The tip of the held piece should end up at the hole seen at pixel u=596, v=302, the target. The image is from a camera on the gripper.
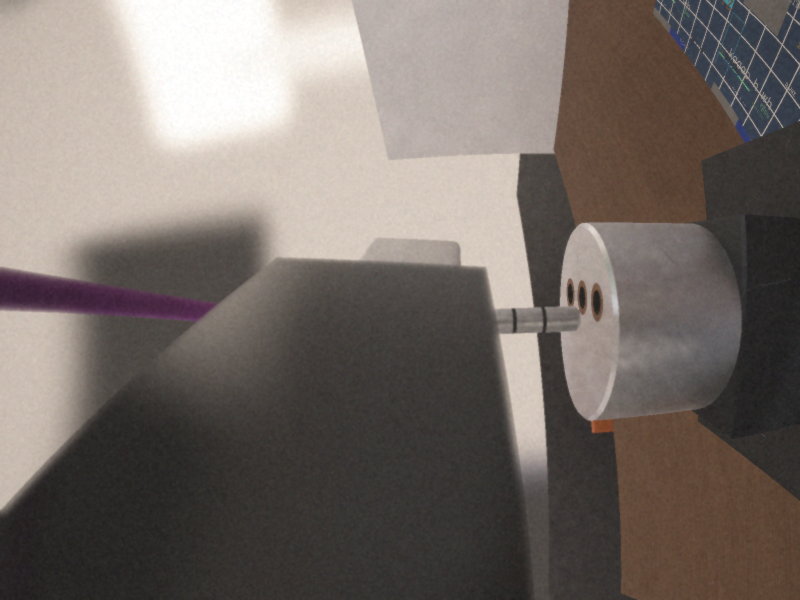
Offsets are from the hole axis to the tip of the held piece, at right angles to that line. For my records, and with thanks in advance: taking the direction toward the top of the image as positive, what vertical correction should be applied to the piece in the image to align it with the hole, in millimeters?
+4.1 mm
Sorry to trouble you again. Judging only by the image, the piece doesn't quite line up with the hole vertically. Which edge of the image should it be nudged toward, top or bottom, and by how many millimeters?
Top, 4.1 mm
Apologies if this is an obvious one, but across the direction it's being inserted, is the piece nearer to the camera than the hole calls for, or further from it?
nearer
